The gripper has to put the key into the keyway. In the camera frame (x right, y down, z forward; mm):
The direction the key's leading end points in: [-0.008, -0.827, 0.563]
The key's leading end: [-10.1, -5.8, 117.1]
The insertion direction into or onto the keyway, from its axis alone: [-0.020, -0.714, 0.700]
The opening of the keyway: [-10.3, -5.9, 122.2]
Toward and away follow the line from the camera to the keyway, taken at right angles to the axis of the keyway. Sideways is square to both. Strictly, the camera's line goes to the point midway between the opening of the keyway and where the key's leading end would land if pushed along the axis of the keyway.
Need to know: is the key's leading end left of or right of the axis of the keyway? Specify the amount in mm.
Left, 0.3 mm
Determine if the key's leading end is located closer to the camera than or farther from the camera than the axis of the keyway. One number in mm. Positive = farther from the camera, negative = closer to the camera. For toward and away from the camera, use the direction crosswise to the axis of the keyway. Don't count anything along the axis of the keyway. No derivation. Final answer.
-3.5
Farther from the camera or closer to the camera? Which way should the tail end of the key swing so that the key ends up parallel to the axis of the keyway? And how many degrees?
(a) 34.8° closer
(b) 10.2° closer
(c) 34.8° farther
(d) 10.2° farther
b
